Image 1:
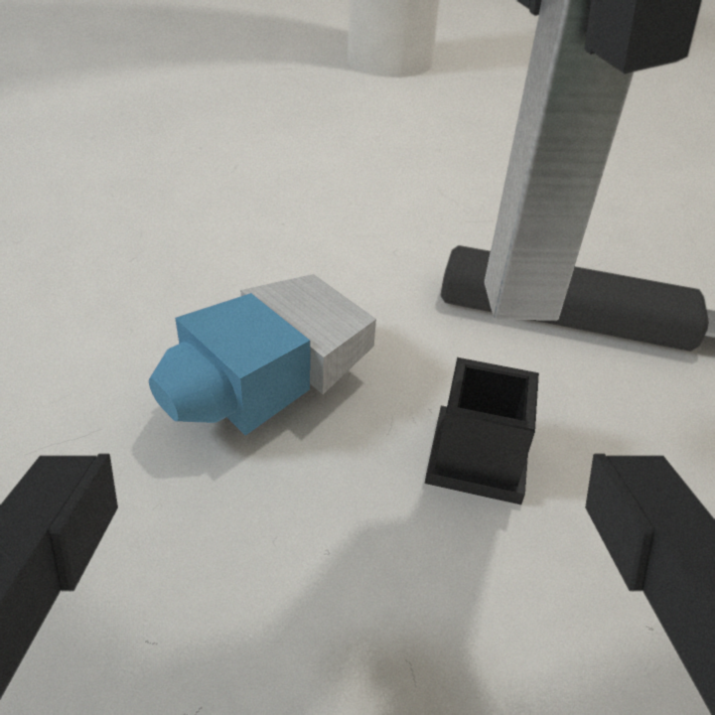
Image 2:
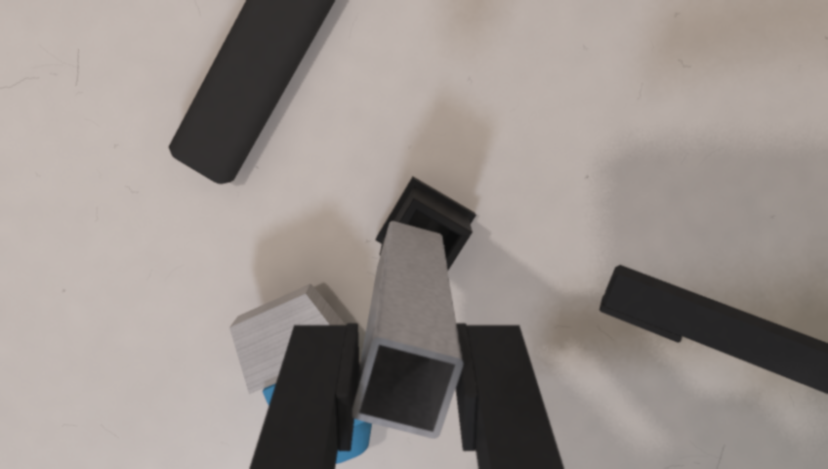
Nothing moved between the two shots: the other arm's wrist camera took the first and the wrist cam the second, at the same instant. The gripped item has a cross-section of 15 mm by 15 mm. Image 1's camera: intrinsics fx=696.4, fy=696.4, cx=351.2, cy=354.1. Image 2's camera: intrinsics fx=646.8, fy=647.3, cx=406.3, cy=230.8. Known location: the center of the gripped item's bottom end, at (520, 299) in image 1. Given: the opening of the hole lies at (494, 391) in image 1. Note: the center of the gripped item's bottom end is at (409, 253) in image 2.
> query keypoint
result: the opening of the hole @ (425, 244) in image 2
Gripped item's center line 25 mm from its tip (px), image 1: (544, 204)
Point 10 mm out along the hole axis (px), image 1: (501, 361)
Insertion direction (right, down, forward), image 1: [-0.04, 0.75, 0.66]
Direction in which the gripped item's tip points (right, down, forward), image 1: [-0.04, 0.74, 0.67]
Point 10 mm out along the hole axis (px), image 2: (425, 252)
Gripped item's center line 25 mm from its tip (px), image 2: (408, 283)
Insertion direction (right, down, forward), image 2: [0.02, -0.24, 0.97]
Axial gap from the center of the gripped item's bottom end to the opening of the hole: 24.5 mm
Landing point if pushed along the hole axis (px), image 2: (410, 231)
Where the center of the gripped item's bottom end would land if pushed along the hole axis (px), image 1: (501, 376)
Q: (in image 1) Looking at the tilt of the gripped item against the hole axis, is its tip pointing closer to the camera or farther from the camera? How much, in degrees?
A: 1° farther
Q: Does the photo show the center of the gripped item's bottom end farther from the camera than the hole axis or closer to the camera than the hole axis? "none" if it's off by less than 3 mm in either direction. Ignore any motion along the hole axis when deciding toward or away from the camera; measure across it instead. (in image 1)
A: Farther
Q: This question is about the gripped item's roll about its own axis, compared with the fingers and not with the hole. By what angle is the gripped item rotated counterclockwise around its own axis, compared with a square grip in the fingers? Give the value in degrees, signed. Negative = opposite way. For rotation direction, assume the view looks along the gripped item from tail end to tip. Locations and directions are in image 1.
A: -16
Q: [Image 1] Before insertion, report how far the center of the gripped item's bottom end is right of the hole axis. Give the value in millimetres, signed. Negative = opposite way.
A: 0.8
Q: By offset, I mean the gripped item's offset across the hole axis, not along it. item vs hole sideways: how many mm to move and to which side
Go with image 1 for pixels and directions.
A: 0.8 mm, left
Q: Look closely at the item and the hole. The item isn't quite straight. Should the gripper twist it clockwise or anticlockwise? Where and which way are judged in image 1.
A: clockwise
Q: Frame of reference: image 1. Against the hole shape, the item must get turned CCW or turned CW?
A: CW
